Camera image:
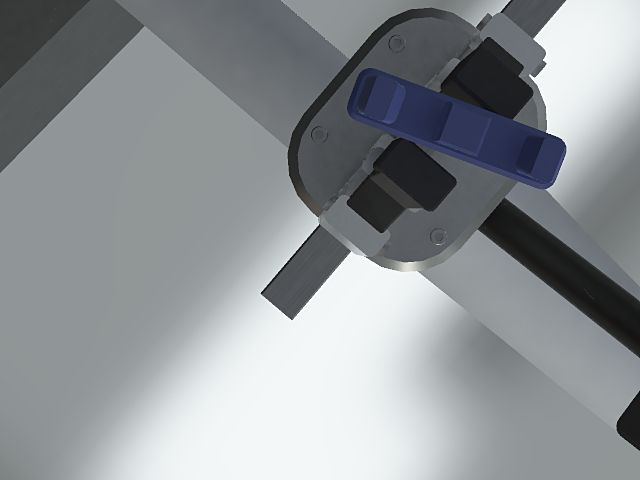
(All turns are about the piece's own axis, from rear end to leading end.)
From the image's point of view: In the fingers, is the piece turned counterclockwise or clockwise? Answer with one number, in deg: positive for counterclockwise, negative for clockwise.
19.9
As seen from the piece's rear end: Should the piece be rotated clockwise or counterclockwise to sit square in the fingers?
Counterclockwise
